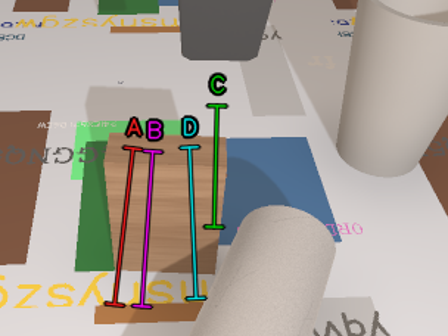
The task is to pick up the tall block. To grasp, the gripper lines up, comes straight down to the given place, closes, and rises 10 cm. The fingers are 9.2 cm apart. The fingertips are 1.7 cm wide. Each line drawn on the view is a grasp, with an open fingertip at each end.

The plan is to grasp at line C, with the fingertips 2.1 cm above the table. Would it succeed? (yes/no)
no
